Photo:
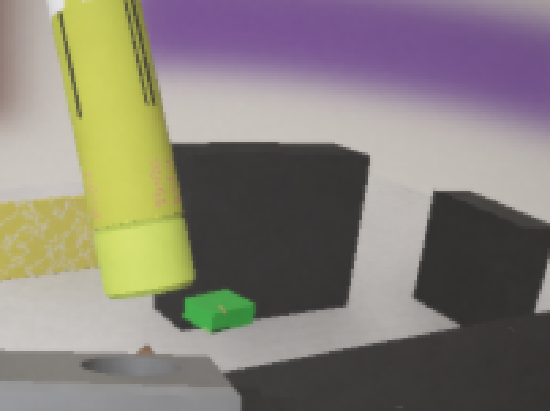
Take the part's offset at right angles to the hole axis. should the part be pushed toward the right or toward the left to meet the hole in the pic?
toward the left
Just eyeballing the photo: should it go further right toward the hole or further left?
It should go further left.
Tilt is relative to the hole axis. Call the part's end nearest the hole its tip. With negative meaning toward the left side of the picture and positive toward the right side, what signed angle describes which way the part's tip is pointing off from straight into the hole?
+12°
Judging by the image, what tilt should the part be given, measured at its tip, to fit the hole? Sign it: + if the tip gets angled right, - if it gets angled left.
-12°
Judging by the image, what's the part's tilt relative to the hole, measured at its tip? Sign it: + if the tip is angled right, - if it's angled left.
12°
